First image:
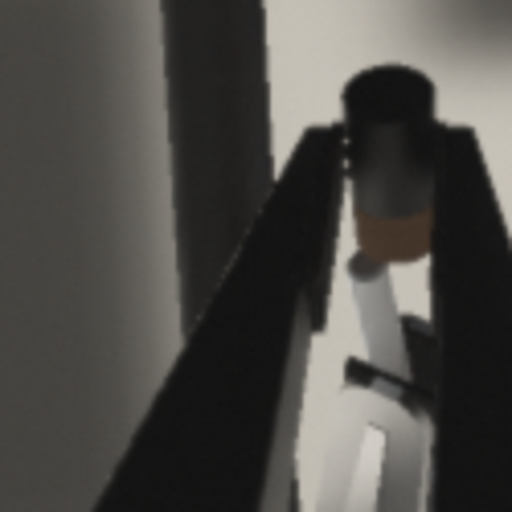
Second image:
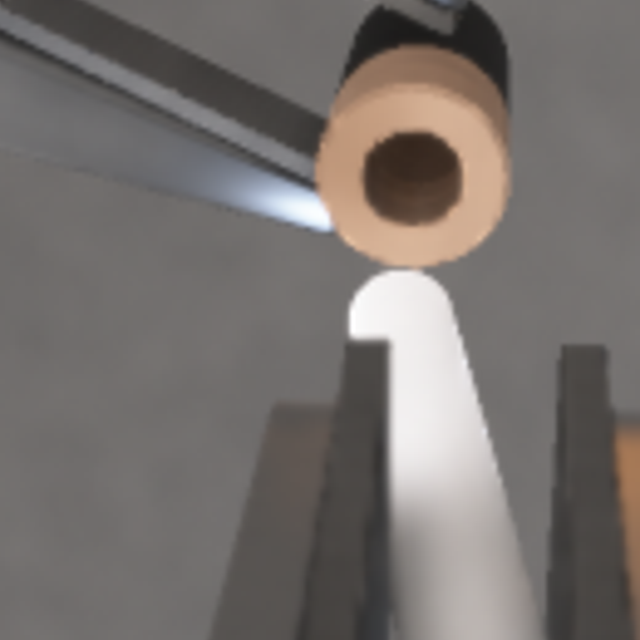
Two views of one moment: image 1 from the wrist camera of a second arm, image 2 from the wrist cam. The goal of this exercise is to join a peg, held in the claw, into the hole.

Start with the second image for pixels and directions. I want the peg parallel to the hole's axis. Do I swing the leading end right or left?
Right

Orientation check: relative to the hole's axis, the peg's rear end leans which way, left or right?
Right

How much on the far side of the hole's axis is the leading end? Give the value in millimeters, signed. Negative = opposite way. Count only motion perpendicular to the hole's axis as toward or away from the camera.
+5.2
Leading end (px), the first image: [366, 262]
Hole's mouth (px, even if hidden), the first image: [398, 234]
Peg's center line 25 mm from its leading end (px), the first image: [388, 360]
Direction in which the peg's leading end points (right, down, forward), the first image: [-0.06, -0.69, -0.72]
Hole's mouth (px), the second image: [412, 179]
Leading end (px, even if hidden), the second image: [399, 313]
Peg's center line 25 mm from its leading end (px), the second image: [453, 564]
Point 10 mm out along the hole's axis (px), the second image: [403, 243]
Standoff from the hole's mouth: 7.2 mm
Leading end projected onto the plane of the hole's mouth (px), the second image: [406, 263]
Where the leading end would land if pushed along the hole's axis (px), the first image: [362, 224]

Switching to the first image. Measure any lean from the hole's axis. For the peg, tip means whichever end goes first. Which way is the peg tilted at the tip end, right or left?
Left

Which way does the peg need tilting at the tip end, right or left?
Right
